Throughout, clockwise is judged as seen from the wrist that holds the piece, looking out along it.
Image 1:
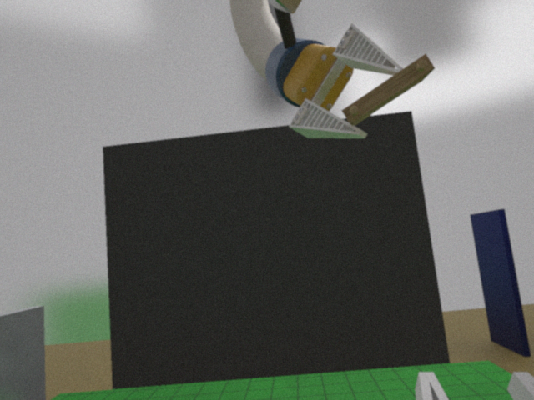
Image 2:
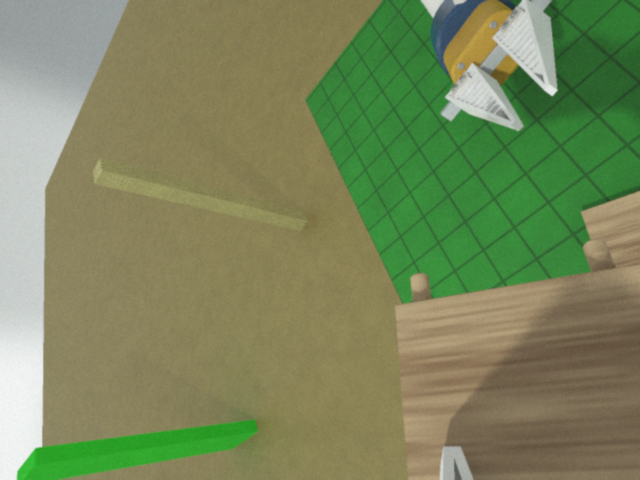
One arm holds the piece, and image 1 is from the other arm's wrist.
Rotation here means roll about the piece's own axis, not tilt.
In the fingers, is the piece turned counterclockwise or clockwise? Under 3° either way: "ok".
Counterclockwise

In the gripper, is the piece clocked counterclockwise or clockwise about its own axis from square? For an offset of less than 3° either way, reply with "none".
Counterclockwise

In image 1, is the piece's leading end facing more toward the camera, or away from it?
Toward
